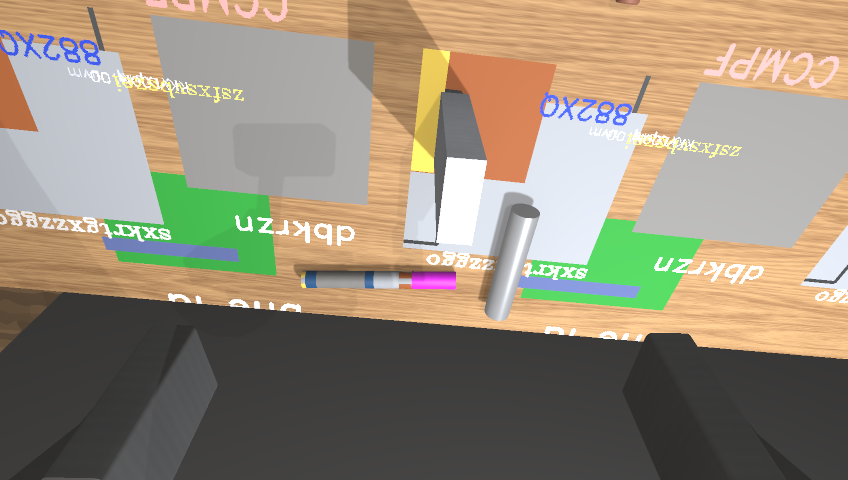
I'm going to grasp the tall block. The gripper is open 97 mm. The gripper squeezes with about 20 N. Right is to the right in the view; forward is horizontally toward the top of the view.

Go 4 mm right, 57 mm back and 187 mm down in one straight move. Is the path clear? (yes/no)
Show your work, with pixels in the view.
Path of the gripper's tip: [420, 360] to [430, 192]
Height above the table: 251 mm to 64 mm
Nothing is in the way.
Answer: yes
